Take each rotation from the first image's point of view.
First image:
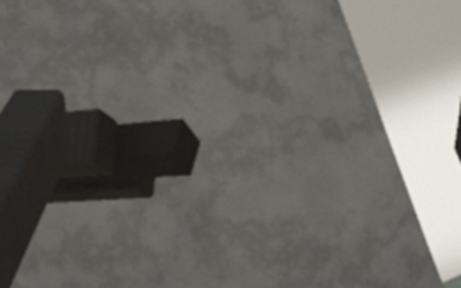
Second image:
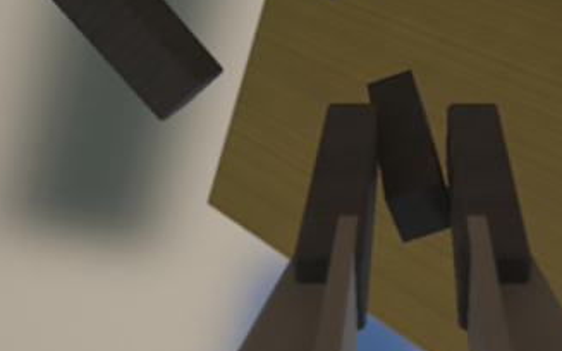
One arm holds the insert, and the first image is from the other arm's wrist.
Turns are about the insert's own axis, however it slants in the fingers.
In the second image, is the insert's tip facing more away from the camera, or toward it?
away
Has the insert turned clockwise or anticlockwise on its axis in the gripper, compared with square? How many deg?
clockwise, 17.5 degrees
